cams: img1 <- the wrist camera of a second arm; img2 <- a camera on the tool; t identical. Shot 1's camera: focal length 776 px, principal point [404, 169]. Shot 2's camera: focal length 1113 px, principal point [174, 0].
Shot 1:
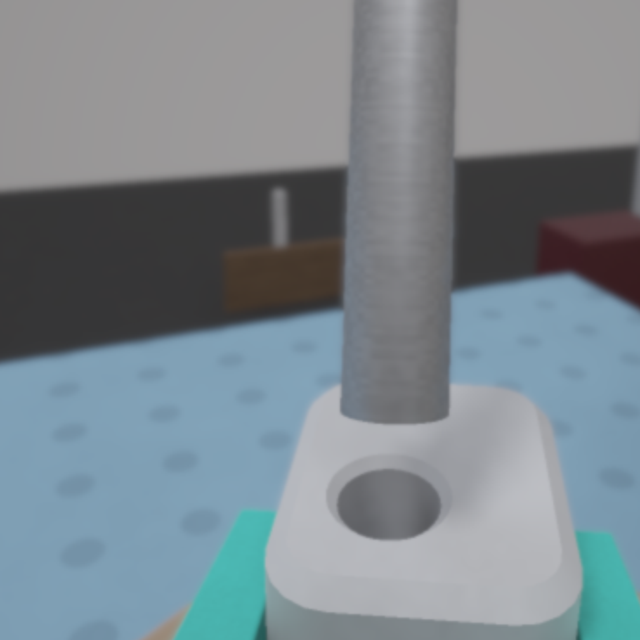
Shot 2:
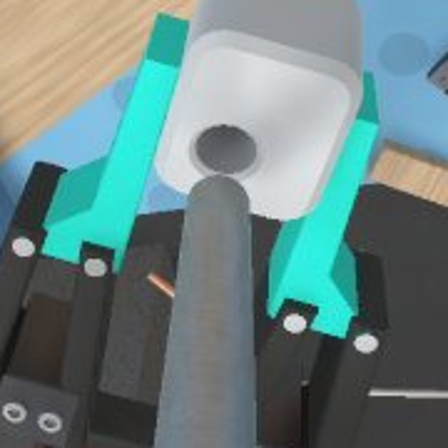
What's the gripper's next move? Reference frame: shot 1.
Tilt the held item's back end 21.7° towards the camera, pivoting on its tip. Move the held item 2.1 mm away from the camera. Then push it straight in.
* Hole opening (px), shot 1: [389, 493]
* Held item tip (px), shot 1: [394, 411]
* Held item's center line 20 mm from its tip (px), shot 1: [399, 215]
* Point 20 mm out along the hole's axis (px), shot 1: [393, 329]
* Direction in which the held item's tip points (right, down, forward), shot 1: [-0.03, 1.00, -0.09]
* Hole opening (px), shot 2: [225, 153]
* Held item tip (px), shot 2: [218, 205]
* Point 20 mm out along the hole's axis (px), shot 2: [214, 228]
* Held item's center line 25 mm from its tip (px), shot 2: [215, 262]
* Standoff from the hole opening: 11.7 mm
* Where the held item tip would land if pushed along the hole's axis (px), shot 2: [224, 162]
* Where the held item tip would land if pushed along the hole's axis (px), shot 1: [391, 507]
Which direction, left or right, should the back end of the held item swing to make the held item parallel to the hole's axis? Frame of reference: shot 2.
Left
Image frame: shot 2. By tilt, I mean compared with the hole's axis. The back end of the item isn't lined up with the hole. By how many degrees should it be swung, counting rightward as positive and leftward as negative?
-1.9°
